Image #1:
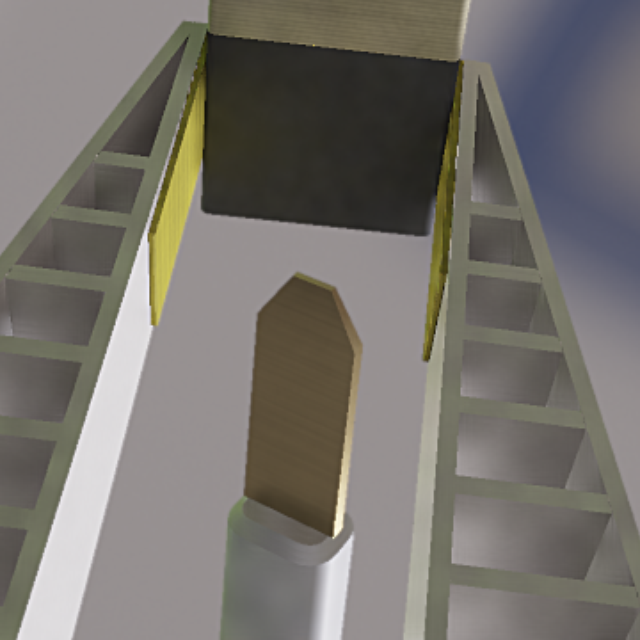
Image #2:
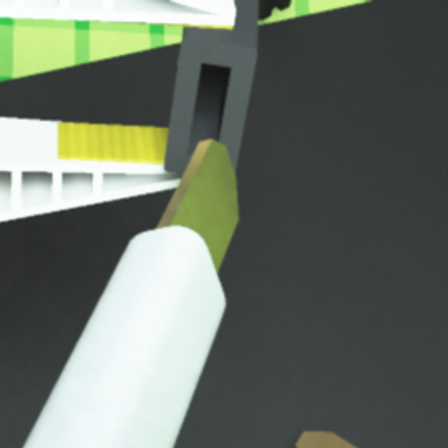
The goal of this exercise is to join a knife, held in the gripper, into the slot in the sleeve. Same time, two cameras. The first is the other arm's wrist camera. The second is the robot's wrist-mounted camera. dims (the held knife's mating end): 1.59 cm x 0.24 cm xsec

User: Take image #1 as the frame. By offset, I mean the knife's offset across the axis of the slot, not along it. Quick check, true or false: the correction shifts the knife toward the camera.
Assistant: True
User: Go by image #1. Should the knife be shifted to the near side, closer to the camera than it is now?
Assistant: Yes
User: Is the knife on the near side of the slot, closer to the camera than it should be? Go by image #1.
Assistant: No
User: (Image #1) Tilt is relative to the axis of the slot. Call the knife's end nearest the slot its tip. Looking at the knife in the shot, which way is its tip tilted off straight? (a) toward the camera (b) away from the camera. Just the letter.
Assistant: b
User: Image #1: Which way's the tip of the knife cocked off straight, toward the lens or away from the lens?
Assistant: Away
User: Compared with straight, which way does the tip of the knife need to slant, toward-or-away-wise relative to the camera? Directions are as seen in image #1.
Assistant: Toward the camera
